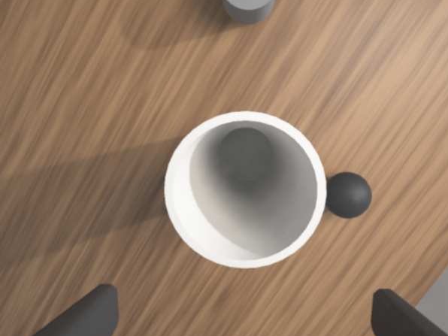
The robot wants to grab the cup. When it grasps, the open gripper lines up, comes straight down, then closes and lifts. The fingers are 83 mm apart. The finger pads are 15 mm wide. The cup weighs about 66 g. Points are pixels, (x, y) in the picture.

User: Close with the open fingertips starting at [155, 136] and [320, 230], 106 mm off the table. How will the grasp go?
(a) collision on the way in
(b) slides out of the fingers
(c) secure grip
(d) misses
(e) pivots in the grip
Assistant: c
